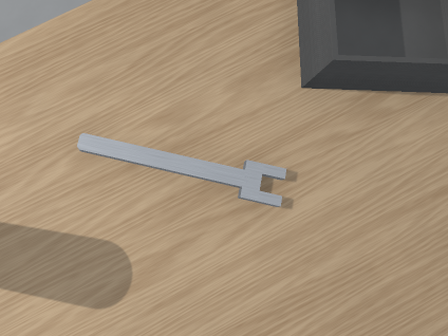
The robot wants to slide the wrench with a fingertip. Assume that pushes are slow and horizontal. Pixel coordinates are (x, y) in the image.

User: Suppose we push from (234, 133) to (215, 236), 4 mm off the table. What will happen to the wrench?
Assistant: It slides, and turns clockwise by about 35° (seen from above).
